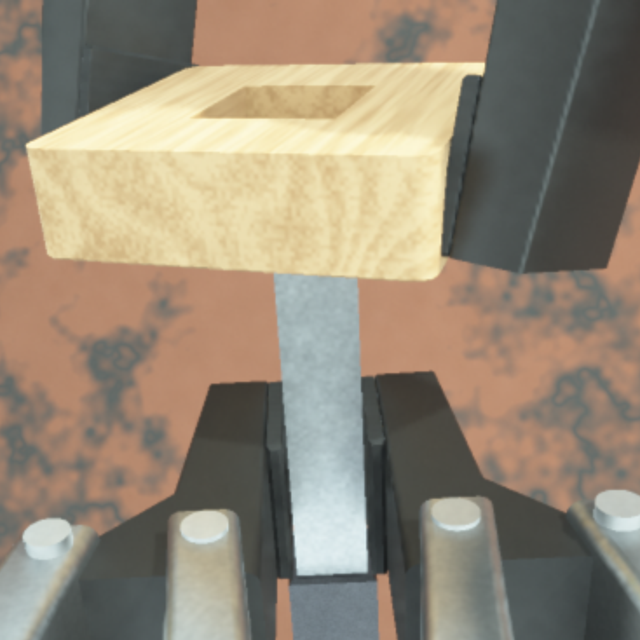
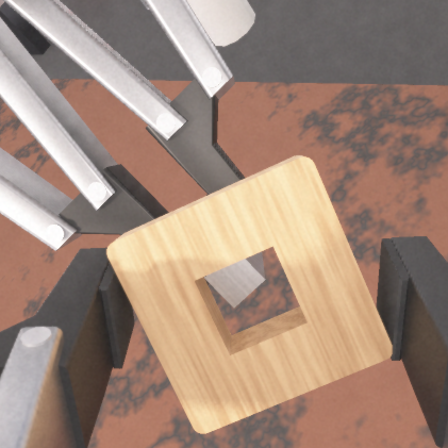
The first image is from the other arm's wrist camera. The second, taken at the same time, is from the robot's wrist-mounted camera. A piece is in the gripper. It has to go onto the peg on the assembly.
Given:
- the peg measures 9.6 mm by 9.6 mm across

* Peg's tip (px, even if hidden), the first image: (314, 249)
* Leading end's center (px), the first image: (292, 204)
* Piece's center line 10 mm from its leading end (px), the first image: (287, 119)
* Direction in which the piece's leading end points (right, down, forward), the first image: [0.07, 0.87, 0.49]
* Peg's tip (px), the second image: (234, 278)
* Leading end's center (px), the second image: (250, 286)
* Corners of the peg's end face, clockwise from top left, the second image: (204, 277), (235, 248), (265, 279), (233, 308)
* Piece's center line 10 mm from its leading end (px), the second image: (251, 299)
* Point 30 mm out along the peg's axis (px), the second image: (230, 319)
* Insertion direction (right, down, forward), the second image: [0.03, -0.18, 0.98]
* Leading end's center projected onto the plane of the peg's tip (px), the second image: (250, 281)
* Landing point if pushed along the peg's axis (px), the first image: (295, 242)
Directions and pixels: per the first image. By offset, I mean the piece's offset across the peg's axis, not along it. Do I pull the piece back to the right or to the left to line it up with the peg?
right
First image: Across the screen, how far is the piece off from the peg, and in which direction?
2 mm to the left
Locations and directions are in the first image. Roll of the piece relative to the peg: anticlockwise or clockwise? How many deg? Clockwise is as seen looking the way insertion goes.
19° clockwise
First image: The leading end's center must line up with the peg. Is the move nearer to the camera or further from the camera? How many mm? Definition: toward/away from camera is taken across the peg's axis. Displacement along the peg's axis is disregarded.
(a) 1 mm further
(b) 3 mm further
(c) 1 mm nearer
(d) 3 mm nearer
d
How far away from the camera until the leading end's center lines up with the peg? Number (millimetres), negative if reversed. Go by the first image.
-3
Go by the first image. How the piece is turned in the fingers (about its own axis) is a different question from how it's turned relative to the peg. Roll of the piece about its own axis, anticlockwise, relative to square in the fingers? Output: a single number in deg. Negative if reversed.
22
